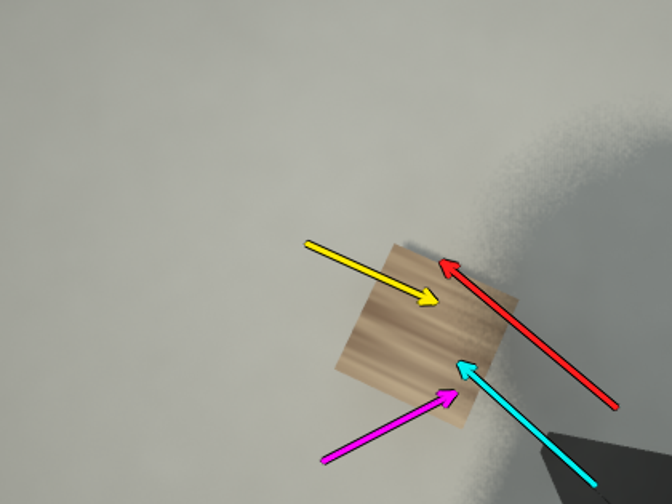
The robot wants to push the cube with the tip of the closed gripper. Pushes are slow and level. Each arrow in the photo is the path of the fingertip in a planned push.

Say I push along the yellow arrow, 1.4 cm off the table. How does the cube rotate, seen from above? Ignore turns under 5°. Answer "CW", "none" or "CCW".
CW
